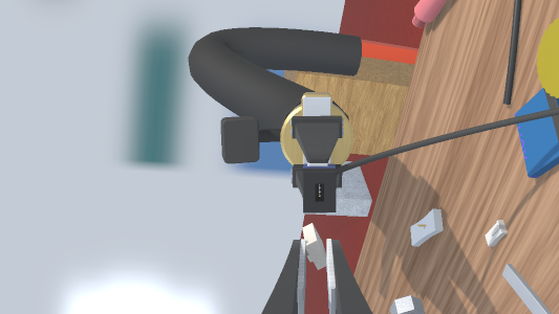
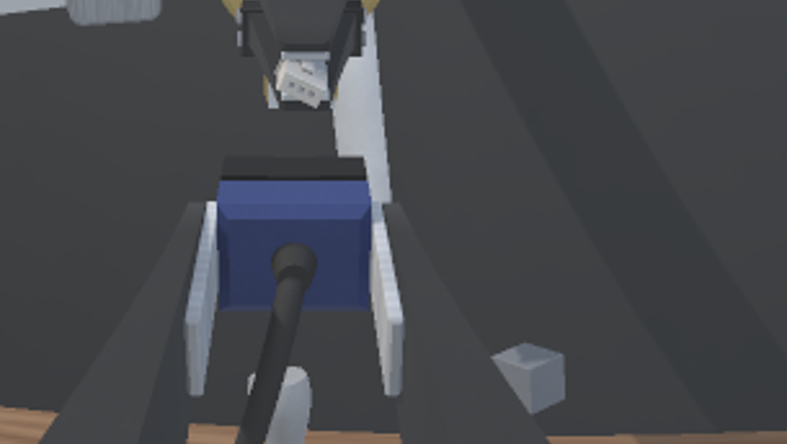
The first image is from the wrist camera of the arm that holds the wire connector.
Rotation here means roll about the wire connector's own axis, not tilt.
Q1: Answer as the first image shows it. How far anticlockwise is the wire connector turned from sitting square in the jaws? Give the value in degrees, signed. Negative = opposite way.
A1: 26
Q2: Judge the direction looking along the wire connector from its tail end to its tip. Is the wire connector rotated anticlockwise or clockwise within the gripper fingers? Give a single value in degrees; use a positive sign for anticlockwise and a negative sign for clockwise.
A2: 26
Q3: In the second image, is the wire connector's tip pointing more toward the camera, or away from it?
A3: Toward
